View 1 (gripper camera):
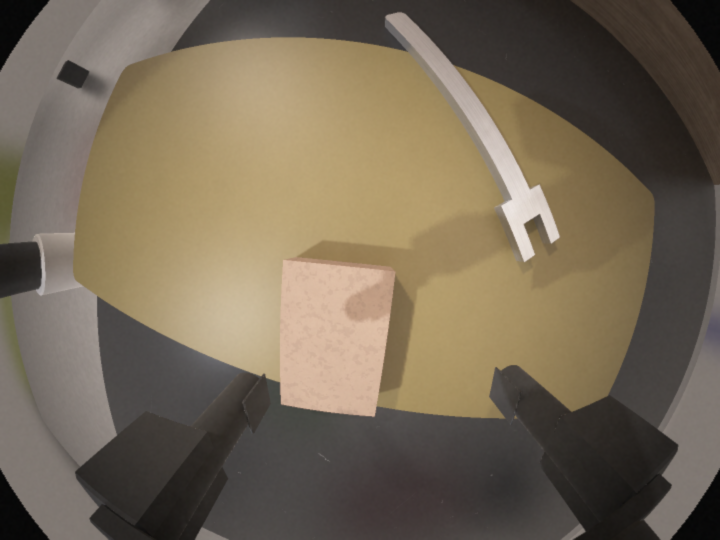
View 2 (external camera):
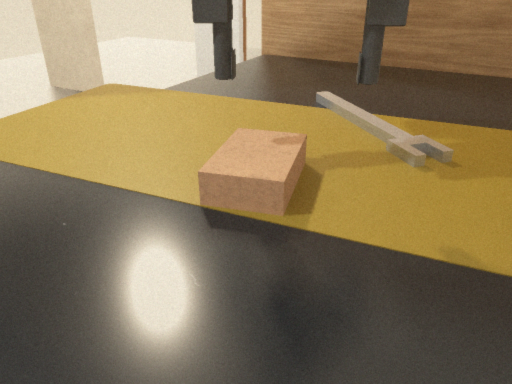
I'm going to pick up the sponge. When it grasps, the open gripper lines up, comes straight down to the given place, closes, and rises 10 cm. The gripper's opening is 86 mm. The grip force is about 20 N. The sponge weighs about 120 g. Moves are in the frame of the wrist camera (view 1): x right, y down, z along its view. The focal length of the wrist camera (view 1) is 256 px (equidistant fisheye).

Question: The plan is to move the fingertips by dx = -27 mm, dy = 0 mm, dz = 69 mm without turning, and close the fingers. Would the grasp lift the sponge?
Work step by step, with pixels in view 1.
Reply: Open fingertips: (265, 338) and (399, 340)
Their height above the table: 11 mm
Way in: clear.
The fingers overlap it by 15 mm from their tips.
Width at the pads: 61 mm
Once gripped, the pads press on it about 5° from head-on.
Weight: about 120 g
Center of mass: (333, 339), 2 mm horizontally from the middle of where it's gripped
The pads can hold that.
Answer: Yes.

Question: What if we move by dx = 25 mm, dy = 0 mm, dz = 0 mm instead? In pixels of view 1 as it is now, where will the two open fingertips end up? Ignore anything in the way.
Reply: (333, 393) and (539, 372)

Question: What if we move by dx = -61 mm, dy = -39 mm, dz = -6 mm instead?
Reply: (135, 284) and (327, 285)
